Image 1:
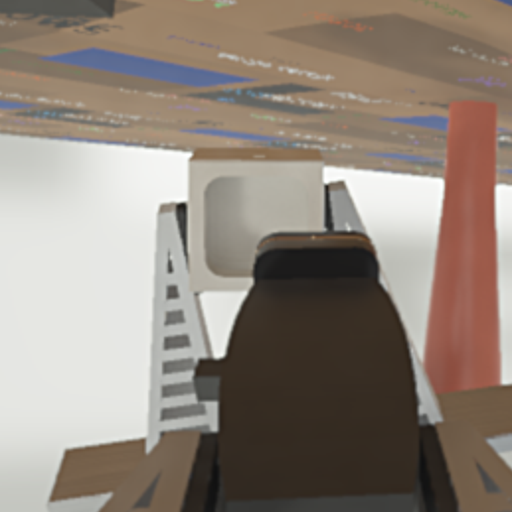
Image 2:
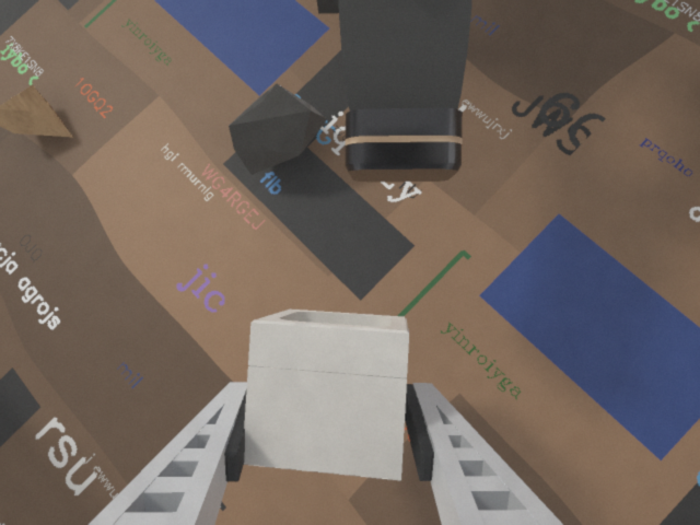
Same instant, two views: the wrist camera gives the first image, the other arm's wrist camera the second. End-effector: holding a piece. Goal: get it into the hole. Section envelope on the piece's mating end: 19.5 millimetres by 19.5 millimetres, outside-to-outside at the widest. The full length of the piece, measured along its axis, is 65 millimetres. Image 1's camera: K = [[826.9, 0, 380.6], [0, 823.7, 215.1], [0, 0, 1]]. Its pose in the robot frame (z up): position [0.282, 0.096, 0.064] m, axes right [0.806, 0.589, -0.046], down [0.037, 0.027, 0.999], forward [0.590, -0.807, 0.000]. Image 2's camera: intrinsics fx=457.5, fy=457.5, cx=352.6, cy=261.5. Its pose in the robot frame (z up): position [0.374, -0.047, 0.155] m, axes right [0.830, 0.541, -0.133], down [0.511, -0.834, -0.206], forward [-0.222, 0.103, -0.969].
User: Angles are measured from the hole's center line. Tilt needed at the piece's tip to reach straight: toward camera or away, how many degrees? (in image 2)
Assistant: Toward, 5°
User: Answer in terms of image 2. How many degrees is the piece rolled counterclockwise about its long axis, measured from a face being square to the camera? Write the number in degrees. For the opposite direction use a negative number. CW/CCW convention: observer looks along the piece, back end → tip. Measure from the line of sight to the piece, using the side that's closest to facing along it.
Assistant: 2
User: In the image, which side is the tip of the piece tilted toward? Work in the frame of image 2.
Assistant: Right
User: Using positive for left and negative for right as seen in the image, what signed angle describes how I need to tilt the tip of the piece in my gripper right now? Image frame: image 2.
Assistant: 3°
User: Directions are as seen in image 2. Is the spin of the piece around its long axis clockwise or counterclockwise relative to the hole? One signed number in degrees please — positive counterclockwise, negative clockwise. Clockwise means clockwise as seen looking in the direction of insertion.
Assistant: 1
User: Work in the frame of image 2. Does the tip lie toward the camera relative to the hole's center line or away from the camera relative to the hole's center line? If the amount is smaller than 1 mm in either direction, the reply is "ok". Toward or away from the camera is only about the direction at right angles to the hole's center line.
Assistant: toward
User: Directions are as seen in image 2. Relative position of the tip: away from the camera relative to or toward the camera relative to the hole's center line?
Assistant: toward
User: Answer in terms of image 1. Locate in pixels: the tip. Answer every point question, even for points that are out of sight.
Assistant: (317, 285)
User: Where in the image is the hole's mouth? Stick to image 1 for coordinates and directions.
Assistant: (256, 227)
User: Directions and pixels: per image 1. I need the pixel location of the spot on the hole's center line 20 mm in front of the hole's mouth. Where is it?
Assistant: (254, 249)
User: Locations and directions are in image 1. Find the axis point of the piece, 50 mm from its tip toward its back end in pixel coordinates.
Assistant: (319, 448)
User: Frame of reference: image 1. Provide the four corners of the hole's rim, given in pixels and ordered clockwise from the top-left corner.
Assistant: (202, 175), (308, 176), (308, 276), (204, 277)
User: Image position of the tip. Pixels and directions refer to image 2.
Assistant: (401, 176)
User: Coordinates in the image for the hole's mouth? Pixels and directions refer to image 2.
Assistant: (339, 318)
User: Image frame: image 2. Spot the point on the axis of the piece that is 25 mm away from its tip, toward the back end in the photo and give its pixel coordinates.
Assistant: (403, 34)
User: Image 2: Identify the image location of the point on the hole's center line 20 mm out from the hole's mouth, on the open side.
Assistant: (345, 215)
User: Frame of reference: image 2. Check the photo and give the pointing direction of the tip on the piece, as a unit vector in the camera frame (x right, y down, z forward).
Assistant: [-0.01, 1.00, 0.07]
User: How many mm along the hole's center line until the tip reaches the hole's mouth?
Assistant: 27.0 mm
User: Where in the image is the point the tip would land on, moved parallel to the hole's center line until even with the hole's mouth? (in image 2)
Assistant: (393, 324)
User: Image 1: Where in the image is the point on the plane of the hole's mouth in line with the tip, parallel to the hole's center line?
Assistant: (310, 249)
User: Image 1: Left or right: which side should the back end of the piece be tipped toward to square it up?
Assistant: Right
